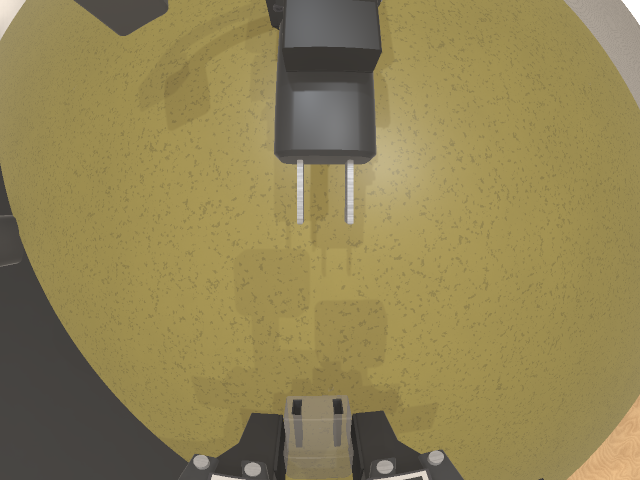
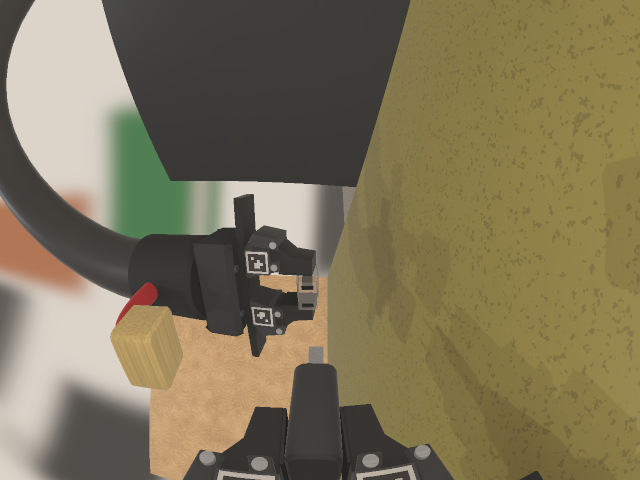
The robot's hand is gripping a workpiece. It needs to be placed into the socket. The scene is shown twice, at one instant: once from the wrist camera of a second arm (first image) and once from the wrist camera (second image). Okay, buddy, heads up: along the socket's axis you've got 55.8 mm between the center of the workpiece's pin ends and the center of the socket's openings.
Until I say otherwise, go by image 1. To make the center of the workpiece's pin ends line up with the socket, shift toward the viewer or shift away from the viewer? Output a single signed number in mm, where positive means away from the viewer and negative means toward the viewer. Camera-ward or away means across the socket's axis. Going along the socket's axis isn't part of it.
-4
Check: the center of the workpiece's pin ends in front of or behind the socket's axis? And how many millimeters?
behind, 4 mm
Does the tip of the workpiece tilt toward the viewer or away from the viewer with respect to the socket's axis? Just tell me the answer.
away
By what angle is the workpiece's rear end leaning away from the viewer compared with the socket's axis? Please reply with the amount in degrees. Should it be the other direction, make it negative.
-3
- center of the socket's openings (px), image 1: [317, 406]
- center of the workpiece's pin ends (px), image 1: [324, 223]
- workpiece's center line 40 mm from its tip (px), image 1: [324, 80]
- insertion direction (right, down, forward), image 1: [0.01, 1.00, 0.10]
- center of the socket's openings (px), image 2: [307, 296]
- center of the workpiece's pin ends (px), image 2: [316, 357]
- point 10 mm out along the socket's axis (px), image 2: [307, 304]
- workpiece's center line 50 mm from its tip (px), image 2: [314, 451]
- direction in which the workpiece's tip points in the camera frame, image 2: [0.00, -0.29, 0.96]
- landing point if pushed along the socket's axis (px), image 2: [313, 300]
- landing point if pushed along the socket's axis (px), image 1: [325, 399]
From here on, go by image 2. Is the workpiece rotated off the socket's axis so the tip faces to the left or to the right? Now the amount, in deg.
right, 3°
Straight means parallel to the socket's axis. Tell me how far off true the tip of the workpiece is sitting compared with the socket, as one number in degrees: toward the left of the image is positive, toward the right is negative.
-3°
